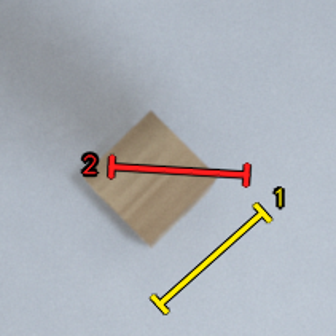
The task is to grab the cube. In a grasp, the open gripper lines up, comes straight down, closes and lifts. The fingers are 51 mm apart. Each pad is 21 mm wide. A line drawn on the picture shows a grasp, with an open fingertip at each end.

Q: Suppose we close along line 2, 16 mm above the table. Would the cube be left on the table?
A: Yes.
